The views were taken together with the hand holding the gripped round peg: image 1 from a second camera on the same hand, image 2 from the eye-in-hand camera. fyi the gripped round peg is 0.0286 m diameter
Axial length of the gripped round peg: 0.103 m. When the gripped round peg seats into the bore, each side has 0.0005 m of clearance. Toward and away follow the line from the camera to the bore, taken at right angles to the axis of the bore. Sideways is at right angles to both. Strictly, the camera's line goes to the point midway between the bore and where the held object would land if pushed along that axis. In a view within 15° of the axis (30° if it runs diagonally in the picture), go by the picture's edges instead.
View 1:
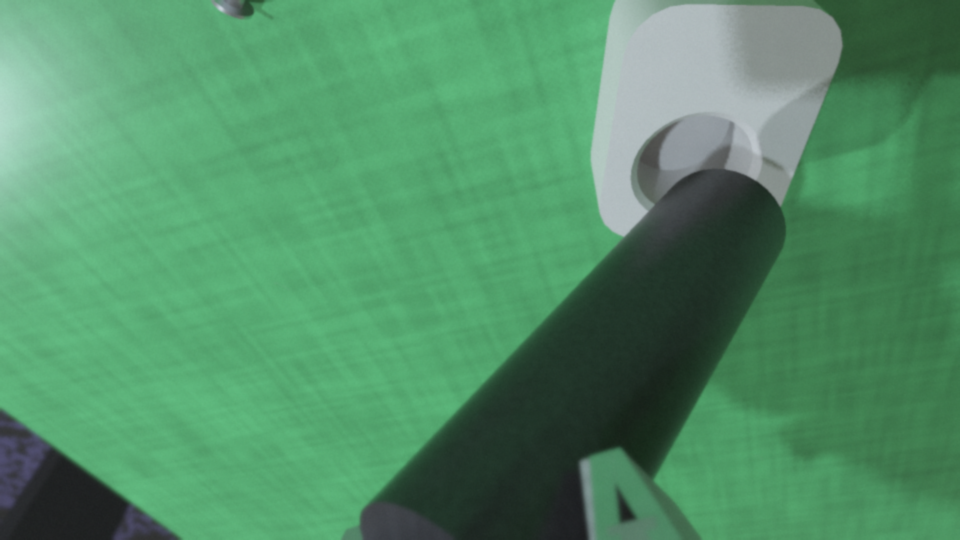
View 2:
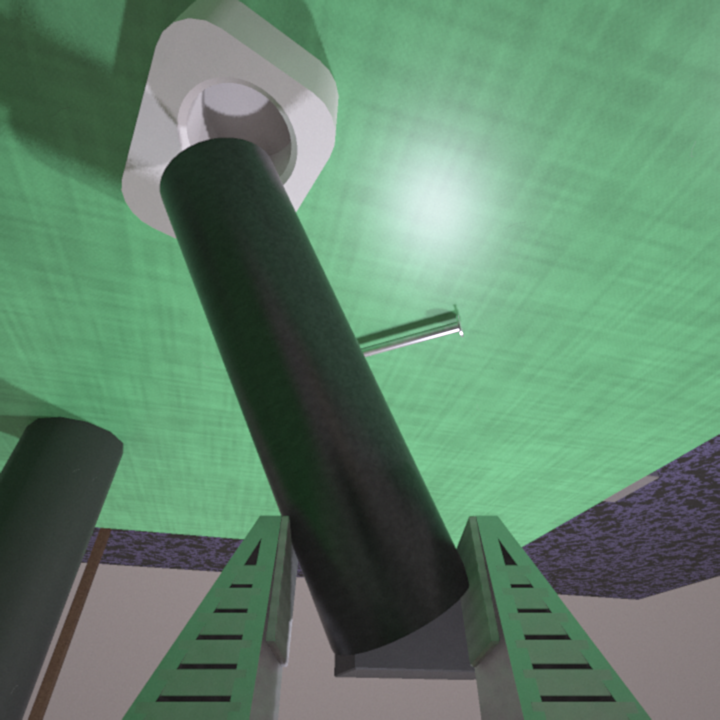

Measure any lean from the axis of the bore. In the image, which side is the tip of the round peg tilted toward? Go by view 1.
Right

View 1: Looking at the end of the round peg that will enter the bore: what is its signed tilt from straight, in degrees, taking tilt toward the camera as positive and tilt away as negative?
-22°
